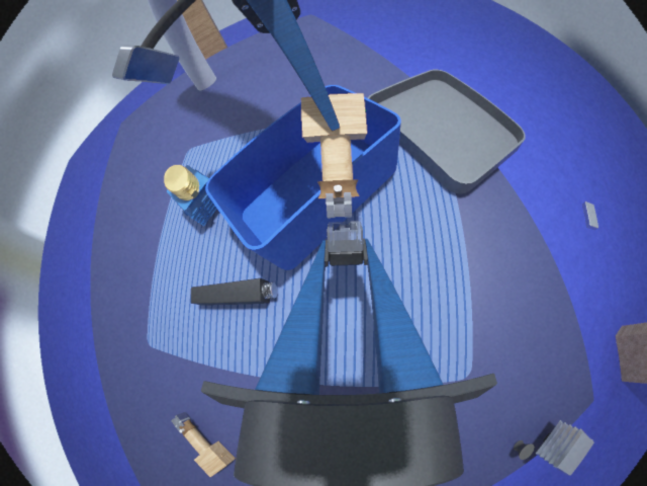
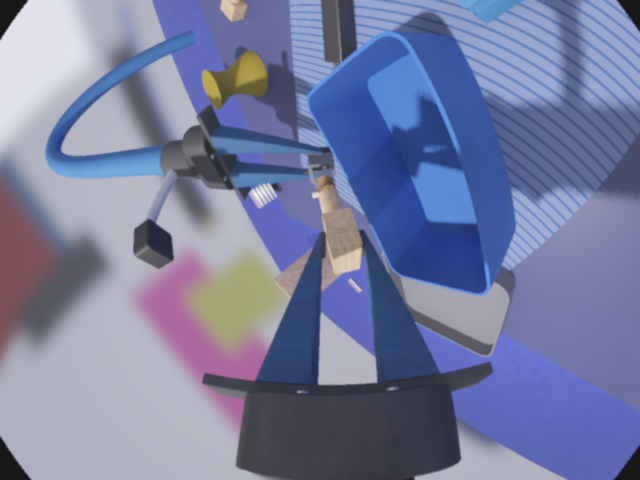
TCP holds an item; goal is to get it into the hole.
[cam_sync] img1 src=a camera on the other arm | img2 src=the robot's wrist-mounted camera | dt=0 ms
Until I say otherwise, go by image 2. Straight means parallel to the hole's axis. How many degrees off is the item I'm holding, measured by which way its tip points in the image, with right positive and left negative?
-8°
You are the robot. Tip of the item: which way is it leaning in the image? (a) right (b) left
b
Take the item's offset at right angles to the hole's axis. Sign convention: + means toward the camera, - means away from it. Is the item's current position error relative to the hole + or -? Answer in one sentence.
The error is +.
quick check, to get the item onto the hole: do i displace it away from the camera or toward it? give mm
away from the camera, 3.1 mm
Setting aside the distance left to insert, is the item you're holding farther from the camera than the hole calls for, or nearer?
Nearer
